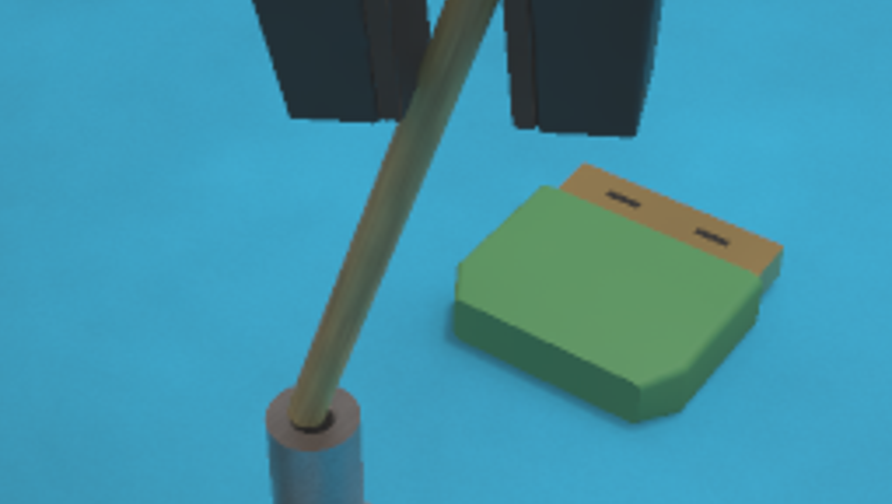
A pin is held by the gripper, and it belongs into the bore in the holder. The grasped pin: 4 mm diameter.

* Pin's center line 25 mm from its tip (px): [367, 258]
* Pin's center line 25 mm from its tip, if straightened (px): [291, 225]
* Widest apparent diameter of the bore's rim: 42 px
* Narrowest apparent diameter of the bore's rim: 30 px
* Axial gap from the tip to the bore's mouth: 1 mm
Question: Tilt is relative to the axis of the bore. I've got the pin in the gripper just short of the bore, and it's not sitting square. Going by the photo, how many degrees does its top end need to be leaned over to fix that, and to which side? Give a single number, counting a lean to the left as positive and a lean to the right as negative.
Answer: 16°
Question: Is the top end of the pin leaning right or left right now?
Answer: Right
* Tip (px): [305, 412]
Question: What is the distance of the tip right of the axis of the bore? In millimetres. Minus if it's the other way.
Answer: -1
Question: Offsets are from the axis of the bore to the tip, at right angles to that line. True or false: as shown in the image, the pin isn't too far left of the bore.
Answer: False
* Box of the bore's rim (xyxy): [292, 401, 333, 431]
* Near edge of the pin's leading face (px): [305, 428]
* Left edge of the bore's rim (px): [292, 417]
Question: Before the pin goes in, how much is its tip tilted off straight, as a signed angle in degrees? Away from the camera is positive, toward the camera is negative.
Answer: +9°
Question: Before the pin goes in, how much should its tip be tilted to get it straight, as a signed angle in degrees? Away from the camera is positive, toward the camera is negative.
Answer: -9°
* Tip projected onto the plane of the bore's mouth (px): [305, 417]
